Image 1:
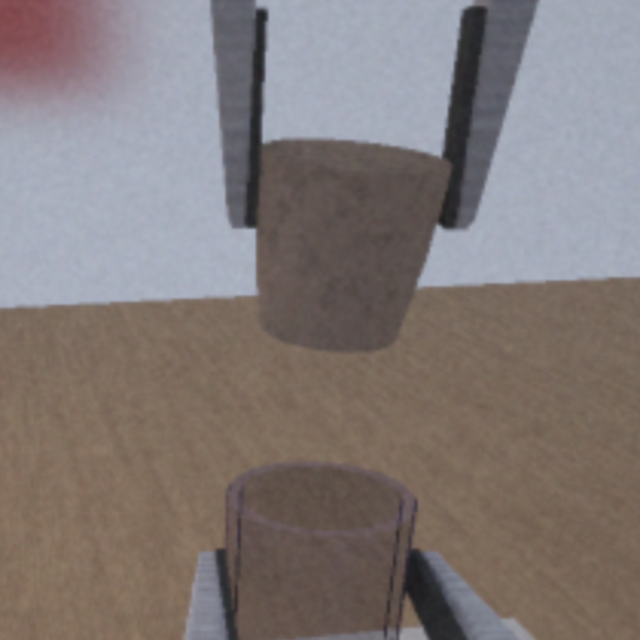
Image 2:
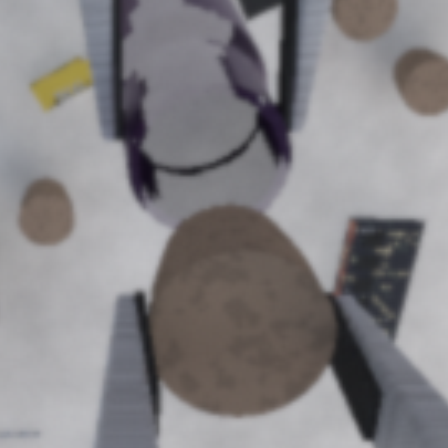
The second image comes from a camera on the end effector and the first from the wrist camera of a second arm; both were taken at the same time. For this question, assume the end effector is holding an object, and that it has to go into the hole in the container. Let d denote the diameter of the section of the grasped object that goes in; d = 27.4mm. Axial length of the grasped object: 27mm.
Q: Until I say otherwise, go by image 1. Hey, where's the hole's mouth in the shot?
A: (320, 495)
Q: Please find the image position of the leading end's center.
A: (326, 328)
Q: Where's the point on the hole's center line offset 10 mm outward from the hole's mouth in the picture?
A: (325, 440)
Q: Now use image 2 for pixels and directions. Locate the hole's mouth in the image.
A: (209, 162)
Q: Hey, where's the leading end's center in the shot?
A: (226, 265)
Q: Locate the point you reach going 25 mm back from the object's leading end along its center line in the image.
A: (239, 330)
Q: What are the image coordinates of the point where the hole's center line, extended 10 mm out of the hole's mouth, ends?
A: (216, 183)
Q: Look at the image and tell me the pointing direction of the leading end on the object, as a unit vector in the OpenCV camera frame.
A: [0.05, -0.42, 0.90]
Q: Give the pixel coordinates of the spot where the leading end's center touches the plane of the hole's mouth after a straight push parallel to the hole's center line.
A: (207, 200)
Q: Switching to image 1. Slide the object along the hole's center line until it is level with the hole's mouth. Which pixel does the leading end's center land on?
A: (314, 477)
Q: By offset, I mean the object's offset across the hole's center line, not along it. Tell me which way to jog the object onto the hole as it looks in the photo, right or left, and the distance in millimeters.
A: Right, 1.4 millimeters
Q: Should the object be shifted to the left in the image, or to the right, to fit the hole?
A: It should be shifted to the right.
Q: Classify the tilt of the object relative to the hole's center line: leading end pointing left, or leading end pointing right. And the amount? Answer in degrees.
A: left, 5°
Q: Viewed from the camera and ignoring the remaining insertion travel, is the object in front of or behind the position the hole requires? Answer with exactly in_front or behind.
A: behind
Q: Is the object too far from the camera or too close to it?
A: Too far from the camera, by 8.2 mm.
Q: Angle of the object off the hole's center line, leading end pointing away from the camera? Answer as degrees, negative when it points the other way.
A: 4
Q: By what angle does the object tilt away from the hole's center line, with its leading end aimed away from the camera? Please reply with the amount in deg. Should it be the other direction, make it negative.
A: 4
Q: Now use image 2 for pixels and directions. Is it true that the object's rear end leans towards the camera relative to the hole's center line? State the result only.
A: yes
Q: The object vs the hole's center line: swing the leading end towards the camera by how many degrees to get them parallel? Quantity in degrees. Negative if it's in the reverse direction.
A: 6
